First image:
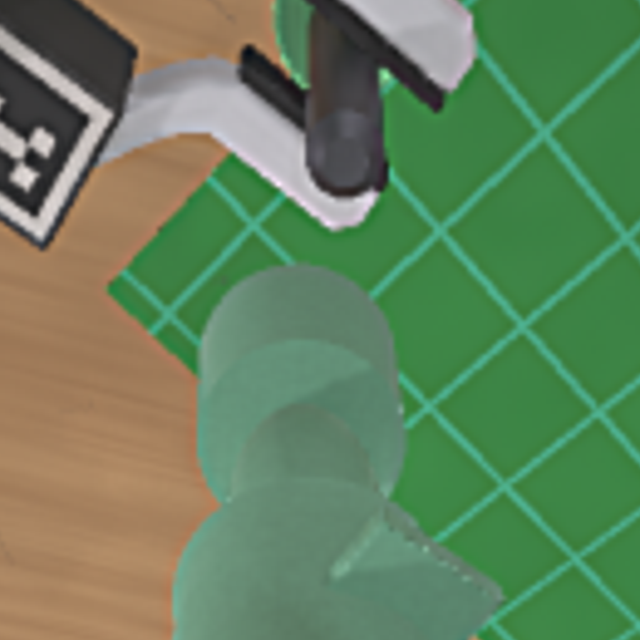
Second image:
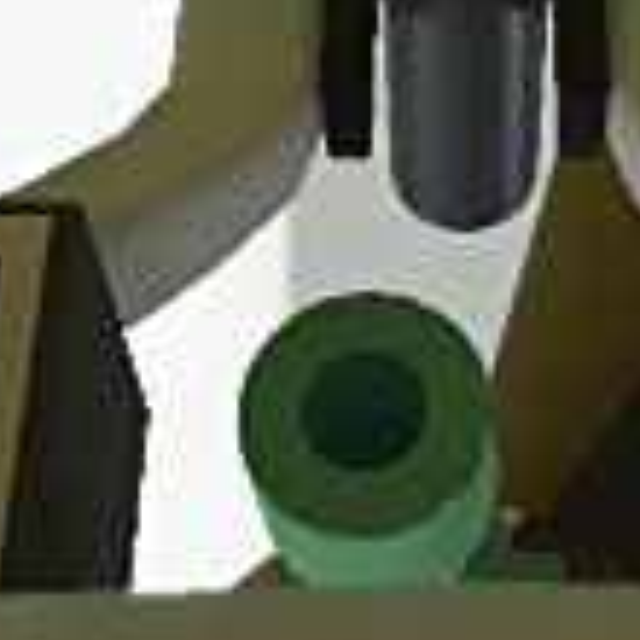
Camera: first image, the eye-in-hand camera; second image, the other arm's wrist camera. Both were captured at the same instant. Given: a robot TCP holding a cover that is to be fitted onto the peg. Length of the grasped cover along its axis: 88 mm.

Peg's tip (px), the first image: (345, 163)
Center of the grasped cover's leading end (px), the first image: (297, 365)
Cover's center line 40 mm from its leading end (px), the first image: (310, 634)
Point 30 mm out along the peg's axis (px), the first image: (347, 308)
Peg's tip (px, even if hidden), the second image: (464, 181)
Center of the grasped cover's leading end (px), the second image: (363, 409)
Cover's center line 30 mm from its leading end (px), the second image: (391, 551)
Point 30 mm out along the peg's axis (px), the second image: (464, 406)
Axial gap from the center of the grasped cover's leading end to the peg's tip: 29.5 mm
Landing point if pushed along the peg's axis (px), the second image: (340, 188)
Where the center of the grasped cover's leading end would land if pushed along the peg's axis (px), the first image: (301, 219)

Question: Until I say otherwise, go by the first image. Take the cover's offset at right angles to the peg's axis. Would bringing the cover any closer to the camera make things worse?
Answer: No

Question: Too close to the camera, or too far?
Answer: Too far.

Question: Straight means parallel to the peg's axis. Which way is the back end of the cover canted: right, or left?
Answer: It's canted right.

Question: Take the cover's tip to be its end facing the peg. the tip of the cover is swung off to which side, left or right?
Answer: left

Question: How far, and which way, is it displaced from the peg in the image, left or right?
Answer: 4.2 mm left

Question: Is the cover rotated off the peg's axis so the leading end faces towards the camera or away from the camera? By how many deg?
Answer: Away, 1°
